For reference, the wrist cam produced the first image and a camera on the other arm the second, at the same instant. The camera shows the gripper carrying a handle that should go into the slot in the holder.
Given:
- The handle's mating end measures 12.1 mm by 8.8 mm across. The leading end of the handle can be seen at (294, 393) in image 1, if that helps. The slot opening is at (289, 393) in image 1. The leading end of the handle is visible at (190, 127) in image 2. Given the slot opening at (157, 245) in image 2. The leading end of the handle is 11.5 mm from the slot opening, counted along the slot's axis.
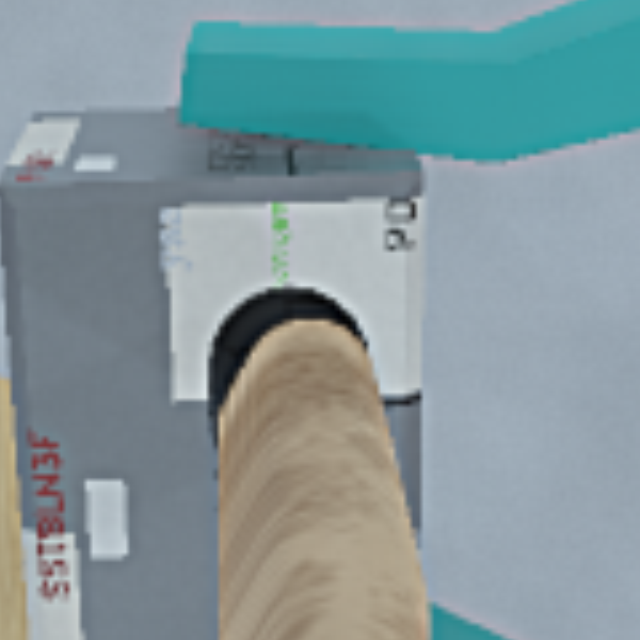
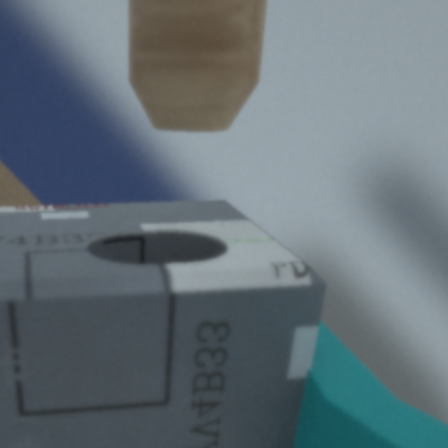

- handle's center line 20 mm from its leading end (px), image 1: (304, 483)
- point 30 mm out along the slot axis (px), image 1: (298, 518)
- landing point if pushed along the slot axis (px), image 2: (183, 245)
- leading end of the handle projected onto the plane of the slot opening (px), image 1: (291, 353)

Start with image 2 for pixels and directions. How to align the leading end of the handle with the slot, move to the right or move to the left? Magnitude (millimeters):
3 mm left

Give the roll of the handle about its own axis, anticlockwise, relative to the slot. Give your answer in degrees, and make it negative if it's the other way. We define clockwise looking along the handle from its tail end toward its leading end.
-30

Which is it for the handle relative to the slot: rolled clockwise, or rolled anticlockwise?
clockwise

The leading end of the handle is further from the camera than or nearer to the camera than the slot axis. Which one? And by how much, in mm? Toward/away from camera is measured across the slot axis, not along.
0 mm

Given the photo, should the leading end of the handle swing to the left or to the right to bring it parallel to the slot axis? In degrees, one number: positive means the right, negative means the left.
-1

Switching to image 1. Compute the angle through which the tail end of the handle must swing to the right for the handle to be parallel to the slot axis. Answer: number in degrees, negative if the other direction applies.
-1
